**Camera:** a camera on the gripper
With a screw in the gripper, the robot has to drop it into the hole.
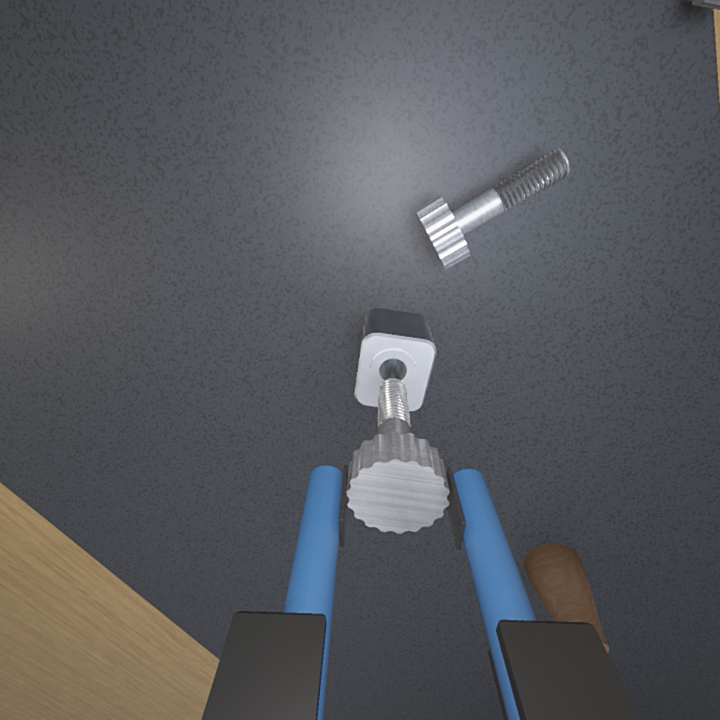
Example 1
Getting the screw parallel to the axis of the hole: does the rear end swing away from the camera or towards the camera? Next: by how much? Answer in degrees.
0°

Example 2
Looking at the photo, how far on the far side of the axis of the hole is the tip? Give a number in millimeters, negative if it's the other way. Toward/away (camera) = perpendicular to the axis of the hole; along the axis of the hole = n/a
2

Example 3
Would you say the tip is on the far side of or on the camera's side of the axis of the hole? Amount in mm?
2 mm to the far side

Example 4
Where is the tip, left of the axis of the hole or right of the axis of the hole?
Left

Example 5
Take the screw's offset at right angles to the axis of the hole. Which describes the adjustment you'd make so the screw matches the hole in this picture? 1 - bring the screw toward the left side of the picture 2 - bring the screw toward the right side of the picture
2

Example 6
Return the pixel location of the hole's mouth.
(393, 370)

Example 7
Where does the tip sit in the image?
(392, 389)

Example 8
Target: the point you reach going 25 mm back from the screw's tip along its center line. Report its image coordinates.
(393, 416)

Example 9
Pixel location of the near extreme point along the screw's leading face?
(391, 378)

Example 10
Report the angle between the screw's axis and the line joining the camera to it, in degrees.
32

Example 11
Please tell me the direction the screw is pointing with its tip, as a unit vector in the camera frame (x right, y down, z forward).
[0.06, -0.45, 0.89]

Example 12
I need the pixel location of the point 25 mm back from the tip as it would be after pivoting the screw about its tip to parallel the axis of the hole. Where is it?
(393, 416)

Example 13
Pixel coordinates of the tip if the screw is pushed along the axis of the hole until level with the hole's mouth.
(391, 373)
